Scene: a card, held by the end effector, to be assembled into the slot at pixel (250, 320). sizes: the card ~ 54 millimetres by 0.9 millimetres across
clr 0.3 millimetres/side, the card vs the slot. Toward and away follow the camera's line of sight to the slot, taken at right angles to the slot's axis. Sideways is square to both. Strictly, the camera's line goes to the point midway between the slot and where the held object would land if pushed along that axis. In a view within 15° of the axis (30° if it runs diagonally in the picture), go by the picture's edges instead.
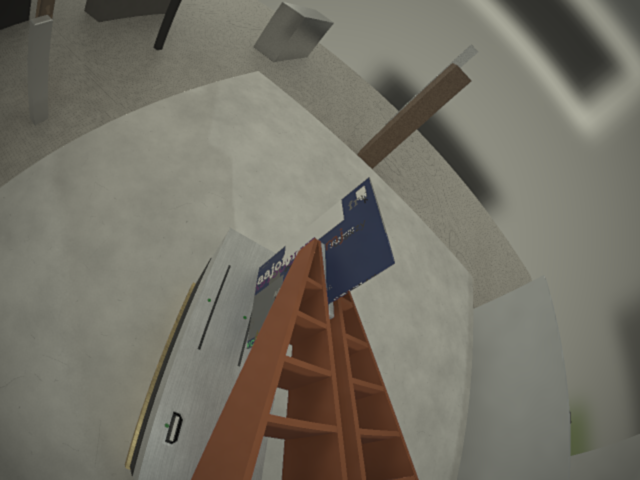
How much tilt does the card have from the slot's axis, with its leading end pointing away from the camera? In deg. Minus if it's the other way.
-7
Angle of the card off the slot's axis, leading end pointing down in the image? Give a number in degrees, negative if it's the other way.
-5
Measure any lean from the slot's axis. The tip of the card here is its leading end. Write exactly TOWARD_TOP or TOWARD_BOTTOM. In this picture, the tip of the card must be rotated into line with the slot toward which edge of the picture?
TOWARD_BOTTOM
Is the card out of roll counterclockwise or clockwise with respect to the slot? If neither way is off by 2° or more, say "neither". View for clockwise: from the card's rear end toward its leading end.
Counterclockwise
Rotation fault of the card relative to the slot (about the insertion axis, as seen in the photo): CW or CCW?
CCW
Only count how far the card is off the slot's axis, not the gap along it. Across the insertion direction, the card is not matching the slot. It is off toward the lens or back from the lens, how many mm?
Back from the lens, 7 mm.
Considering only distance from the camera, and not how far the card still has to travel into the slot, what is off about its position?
It is too far from the camera
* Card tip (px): [253, 304]
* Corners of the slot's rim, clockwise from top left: [259, 282], [262, 283], [240, 365], [237, 364]
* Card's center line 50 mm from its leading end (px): [316, 259]
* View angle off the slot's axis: 34°
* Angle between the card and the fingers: 90°
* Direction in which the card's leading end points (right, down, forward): [-0.70, 0.54, 0.47]
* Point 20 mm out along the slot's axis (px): [267, 305]
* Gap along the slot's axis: 0.002 m
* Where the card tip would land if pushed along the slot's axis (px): [252, 306]
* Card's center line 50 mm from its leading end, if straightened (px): [303, 256]
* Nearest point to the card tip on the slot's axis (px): [251, 319]
